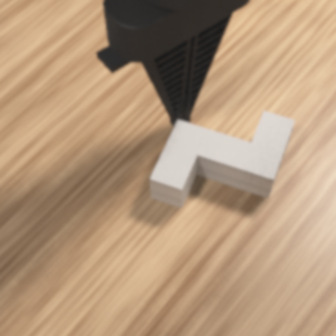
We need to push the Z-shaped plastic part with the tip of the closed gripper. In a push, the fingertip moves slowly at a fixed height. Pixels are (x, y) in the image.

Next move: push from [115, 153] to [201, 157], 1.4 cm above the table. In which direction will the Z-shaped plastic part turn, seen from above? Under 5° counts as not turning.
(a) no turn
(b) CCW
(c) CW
a
